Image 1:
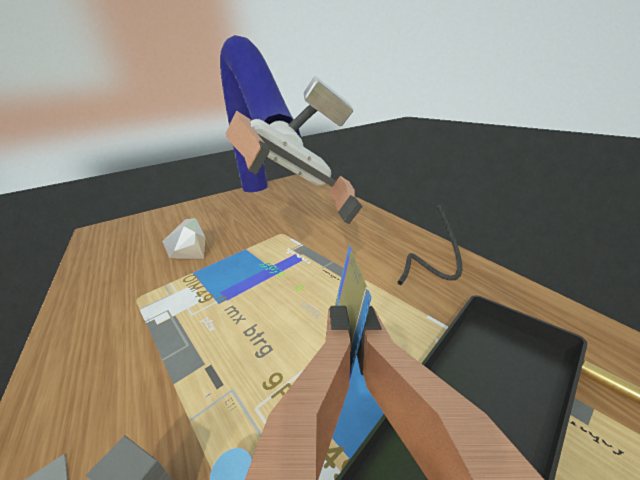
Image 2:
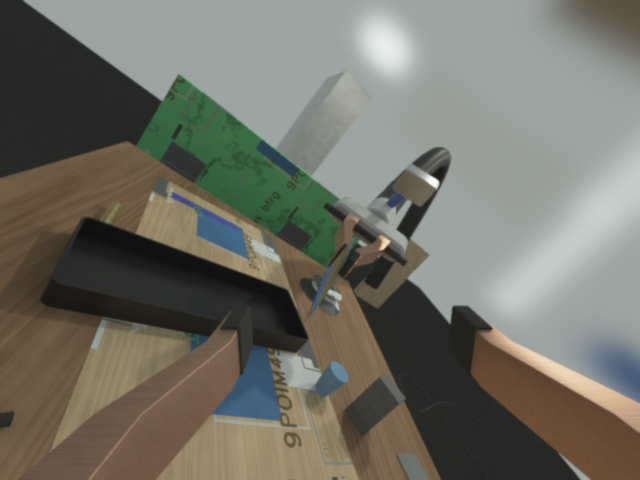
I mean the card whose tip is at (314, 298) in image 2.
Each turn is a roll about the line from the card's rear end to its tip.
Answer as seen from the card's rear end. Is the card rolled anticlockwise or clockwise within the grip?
clockwise
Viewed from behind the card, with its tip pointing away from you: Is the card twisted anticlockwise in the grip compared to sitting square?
no
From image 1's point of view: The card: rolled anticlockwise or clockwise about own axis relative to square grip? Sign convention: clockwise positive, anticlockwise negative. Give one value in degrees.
12
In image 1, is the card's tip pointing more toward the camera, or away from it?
away
